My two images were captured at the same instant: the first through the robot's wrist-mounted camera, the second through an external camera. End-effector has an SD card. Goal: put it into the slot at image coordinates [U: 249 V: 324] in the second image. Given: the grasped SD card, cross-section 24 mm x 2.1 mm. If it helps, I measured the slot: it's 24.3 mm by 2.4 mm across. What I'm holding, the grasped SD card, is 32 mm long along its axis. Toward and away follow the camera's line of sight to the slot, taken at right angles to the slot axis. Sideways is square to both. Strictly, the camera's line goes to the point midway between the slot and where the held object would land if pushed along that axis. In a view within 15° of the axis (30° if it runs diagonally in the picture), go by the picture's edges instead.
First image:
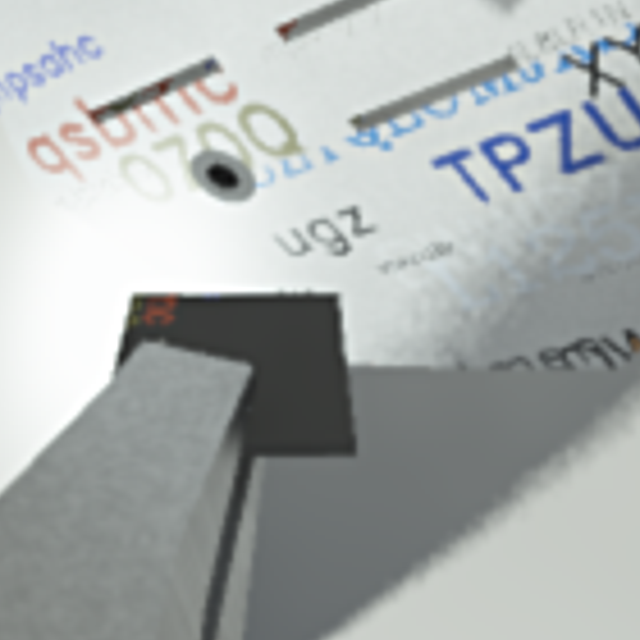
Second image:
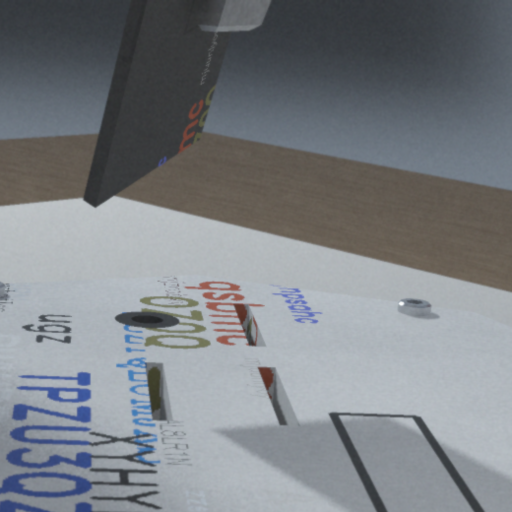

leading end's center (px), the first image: (235, 300)
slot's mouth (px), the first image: (151, 92)
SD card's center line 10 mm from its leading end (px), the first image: (232, 340)
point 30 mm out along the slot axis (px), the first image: (53, 258)
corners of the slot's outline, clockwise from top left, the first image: (84, 112), (212, 55), (224, 70), (96, 126)
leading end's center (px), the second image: (143, 169)
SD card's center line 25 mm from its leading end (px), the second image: (185, 11)
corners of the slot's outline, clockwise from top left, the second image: (233, 303), (248, 304), (266, 346), (249, 346)
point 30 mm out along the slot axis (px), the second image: (263, 117)
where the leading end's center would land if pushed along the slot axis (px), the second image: (134, 338)
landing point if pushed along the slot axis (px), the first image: (293, 166)
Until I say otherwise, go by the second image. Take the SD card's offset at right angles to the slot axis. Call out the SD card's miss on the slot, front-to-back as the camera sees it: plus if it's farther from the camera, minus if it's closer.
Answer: -12.1 mm
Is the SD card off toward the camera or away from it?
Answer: toward
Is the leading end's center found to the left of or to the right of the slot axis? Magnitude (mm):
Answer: left, 16.0 mm
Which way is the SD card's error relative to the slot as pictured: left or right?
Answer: Left
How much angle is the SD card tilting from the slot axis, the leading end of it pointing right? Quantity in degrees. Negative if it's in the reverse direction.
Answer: -11
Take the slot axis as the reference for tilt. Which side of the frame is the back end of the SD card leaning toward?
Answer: Right
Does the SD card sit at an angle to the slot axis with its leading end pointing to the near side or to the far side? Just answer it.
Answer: far side
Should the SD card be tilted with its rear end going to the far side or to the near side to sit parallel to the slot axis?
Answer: far side
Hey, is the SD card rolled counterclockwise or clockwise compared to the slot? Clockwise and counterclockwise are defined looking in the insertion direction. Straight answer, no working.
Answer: clockwise
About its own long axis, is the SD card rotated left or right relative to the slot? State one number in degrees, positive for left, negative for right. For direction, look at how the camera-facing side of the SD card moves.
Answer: 35
